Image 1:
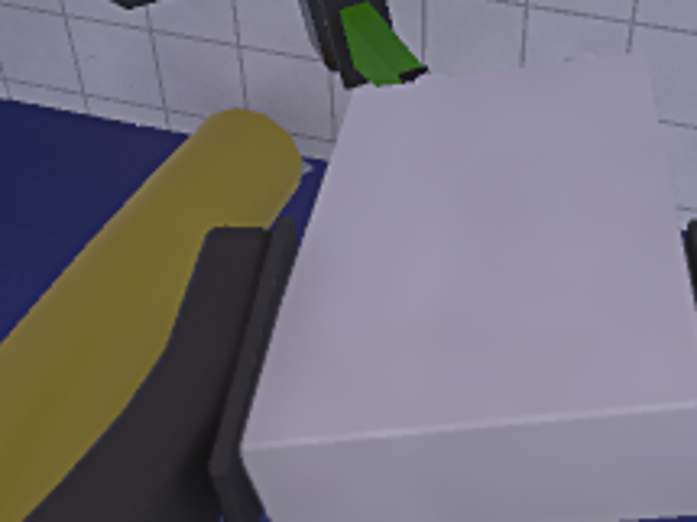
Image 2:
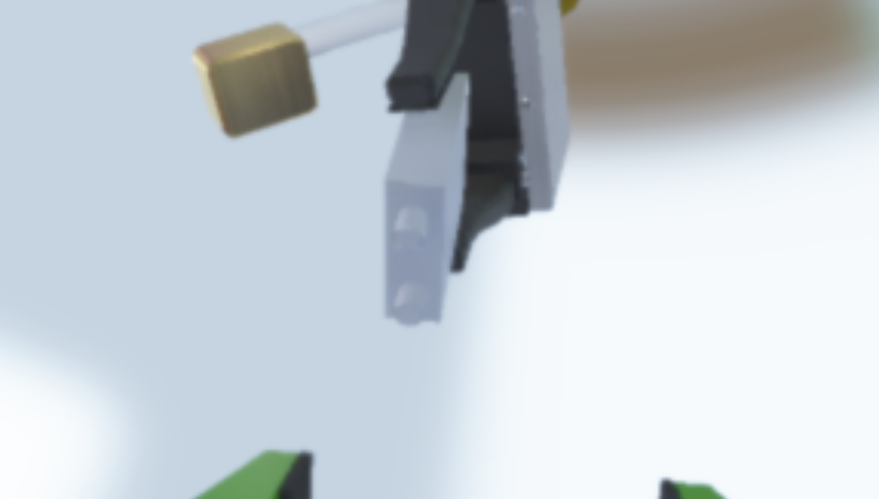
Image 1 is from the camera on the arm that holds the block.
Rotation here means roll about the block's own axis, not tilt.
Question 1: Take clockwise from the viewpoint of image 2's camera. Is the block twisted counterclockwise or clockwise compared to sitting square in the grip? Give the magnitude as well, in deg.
11° clockwise

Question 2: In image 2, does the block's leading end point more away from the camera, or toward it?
Toward

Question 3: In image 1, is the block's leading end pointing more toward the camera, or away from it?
Away
